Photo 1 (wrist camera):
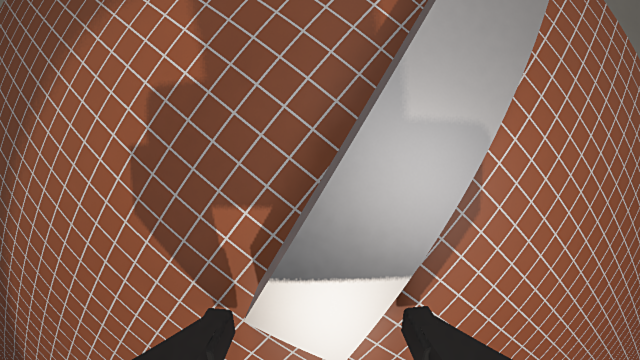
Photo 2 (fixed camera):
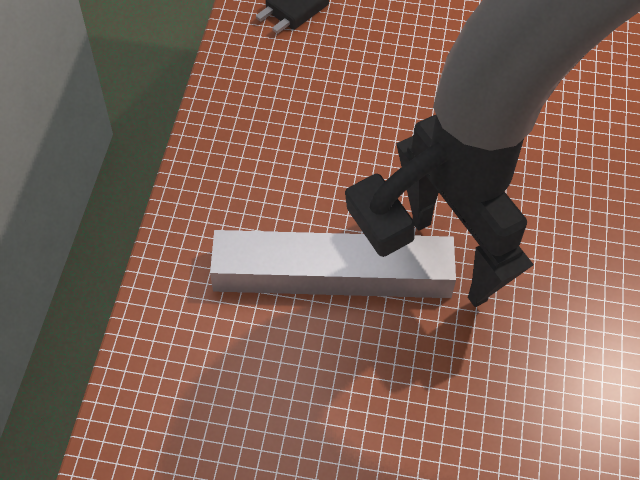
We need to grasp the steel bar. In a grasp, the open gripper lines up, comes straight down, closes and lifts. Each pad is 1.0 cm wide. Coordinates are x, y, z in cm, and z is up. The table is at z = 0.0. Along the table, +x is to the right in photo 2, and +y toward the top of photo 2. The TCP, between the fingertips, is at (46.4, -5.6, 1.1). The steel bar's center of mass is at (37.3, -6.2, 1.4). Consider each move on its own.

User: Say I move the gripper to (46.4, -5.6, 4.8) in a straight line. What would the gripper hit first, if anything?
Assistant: Nothing

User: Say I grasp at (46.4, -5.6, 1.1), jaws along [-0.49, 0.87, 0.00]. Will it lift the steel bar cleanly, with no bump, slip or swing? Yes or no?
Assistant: No

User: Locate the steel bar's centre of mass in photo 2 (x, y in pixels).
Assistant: (333, 264)

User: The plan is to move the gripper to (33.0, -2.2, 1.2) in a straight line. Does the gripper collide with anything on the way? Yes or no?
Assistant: Yes
